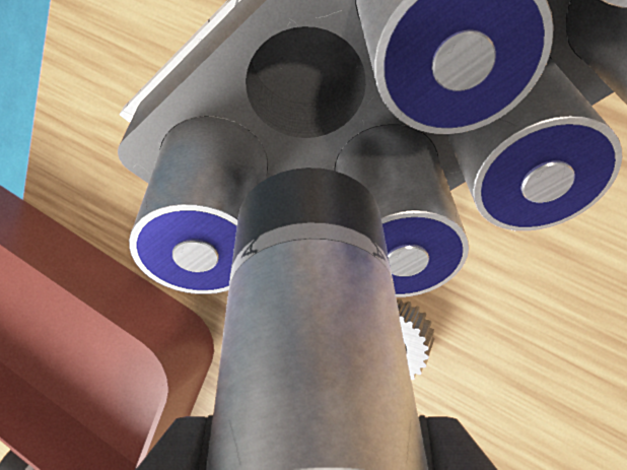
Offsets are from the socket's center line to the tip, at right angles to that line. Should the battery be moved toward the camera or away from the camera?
toward the camera
